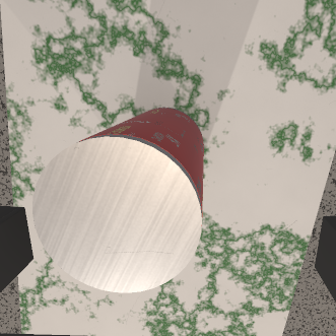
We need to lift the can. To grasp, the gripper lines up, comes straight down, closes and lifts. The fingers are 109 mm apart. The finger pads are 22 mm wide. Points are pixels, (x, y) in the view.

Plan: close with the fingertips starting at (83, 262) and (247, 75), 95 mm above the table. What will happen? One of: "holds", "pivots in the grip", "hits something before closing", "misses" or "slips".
holds
